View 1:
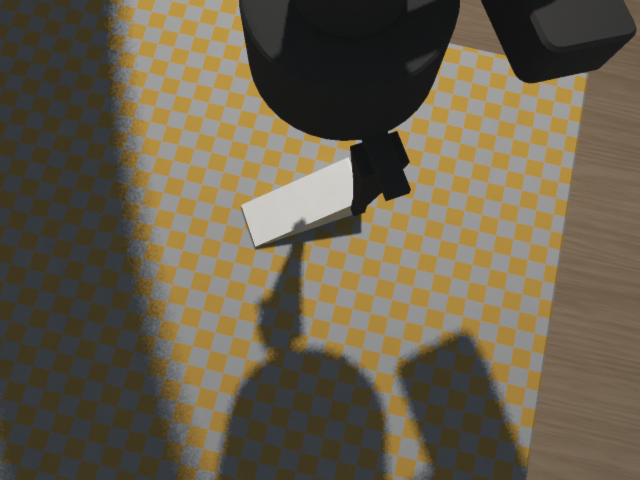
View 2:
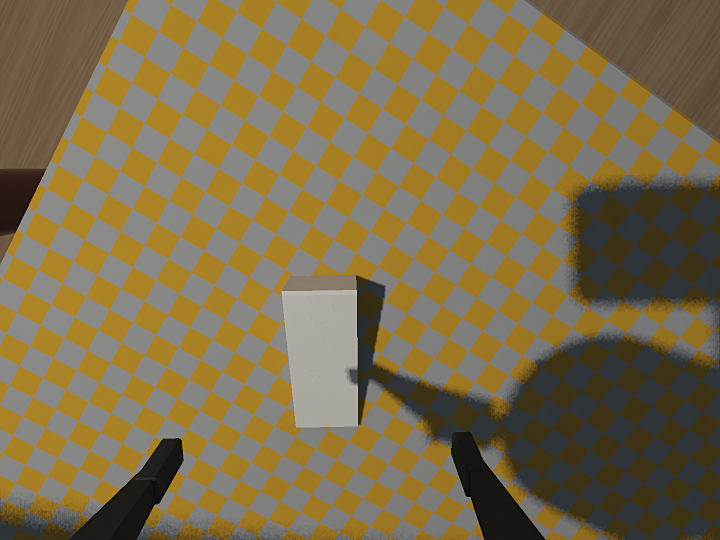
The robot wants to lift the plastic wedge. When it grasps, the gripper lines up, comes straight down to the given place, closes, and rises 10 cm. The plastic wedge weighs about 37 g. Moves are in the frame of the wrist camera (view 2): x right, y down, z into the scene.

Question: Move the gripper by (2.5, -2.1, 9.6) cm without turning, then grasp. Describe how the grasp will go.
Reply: A finger hits the plastic wedge on the way in.

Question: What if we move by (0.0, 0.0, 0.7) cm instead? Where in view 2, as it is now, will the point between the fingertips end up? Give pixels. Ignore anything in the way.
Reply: (320, 436)

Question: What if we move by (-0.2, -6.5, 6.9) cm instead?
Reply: (326, 225)

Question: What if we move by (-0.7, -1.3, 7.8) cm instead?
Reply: (318, 347)

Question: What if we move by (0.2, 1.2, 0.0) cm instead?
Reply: (323, 491)
